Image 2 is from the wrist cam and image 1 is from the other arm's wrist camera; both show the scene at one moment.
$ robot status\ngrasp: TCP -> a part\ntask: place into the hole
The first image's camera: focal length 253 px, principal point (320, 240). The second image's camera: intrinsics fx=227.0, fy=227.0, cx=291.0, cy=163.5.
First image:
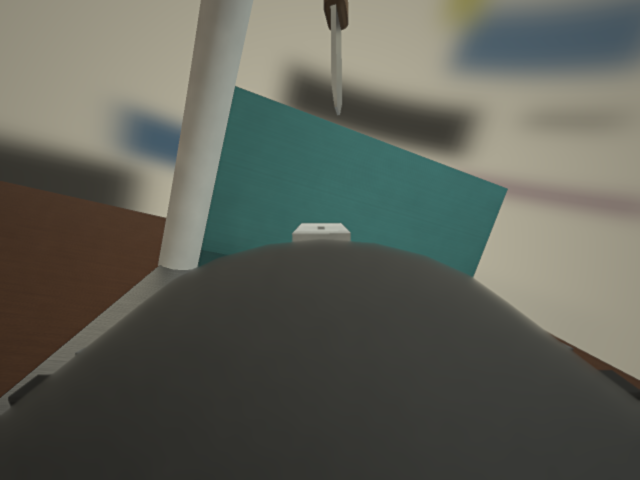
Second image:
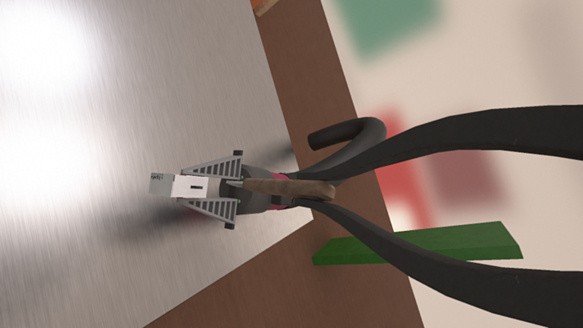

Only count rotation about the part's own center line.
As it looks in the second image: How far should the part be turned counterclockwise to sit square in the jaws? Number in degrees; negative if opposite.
14.5

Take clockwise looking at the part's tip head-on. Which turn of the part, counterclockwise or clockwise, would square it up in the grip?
Clockwise

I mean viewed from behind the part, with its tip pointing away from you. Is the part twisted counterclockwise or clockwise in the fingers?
Clockwise

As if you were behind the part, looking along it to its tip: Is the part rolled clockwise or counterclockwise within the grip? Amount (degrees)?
14.5° clockwise
